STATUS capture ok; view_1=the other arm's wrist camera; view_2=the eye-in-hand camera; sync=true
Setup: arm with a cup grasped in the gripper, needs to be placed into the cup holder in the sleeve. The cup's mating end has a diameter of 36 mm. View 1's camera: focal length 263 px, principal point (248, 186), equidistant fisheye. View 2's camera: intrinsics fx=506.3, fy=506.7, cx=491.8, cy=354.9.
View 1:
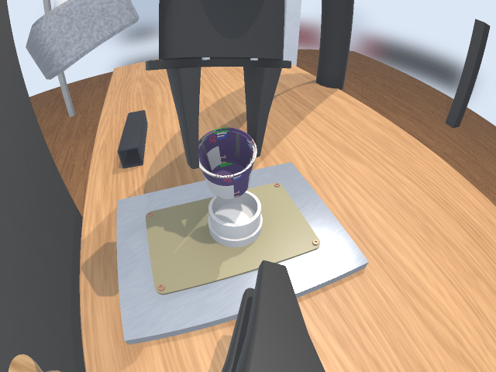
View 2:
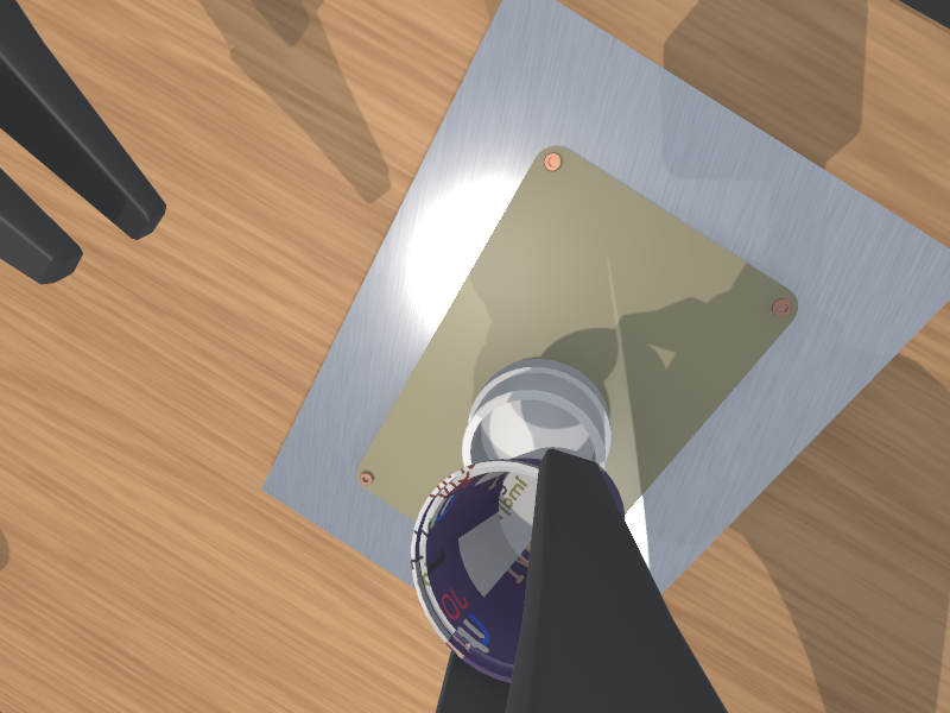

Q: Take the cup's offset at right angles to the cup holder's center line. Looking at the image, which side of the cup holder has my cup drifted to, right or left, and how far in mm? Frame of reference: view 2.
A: Right, 10 mm
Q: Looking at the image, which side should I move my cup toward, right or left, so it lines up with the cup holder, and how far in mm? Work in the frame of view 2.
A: Left, 10 mm
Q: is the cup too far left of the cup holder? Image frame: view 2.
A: no
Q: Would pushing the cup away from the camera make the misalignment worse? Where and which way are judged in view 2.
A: Yes
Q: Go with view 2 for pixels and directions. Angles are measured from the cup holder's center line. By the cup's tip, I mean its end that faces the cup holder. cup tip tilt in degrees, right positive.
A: 13
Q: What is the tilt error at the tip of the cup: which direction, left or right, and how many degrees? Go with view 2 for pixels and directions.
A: Right, 13°
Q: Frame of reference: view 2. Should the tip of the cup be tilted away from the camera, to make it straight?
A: No
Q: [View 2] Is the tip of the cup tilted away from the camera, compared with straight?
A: Yes
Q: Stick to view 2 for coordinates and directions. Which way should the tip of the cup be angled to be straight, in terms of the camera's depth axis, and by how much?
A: Toward the camera, 14°
